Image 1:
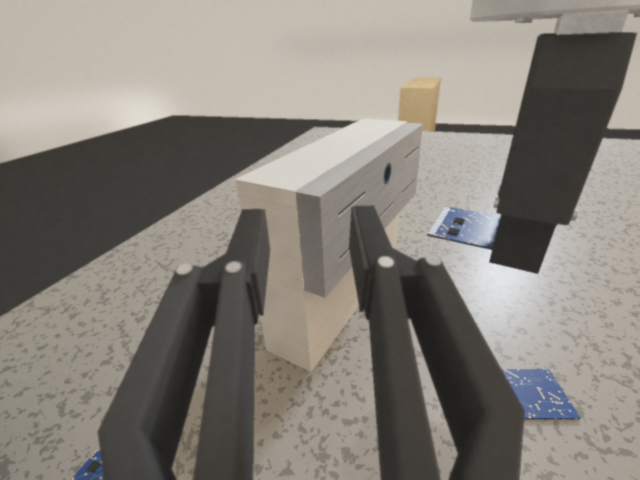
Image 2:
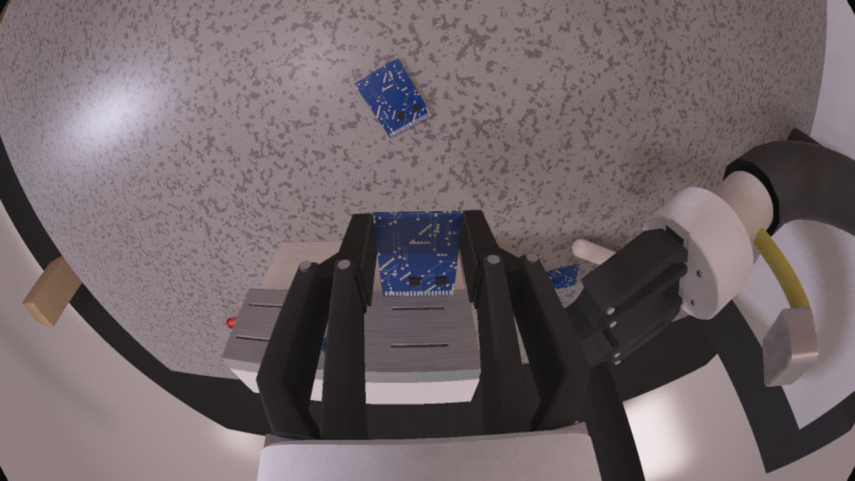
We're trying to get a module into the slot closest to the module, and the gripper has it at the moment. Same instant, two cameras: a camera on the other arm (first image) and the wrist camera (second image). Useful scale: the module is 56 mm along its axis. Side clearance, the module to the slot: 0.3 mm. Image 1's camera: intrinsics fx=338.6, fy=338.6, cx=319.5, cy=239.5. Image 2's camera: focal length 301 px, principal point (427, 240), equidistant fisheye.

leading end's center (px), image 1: (436, 219)
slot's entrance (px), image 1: (353, 202)
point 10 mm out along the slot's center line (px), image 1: (366, 205)
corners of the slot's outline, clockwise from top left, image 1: (338, 213), (365, 190), (365, 193), (338, 216)
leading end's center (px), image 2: (418, 294)
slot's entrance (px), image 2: (419, 345)
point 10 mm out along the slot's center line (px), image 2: (419, 338)
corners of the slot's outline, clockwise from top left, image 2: (390, 344), (448, 343), (448, 345), (390, 347)
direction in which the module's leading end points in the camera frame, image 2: [-0.02, 0.77, 0.63]
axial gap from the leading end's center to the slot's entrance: 55.5 mm
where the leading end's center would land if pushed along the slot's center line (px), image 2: (418, 344)
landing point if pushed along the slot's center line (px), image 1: (353, 203)

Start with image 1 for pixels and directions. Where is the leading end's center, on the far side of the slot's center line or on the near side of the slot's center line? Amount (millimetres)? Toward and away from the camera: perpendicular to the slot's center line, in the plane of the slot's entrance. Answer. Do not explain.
far side, 1.0 mm

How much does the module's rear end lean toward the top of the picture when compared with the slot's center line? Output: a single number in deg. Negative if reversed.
0
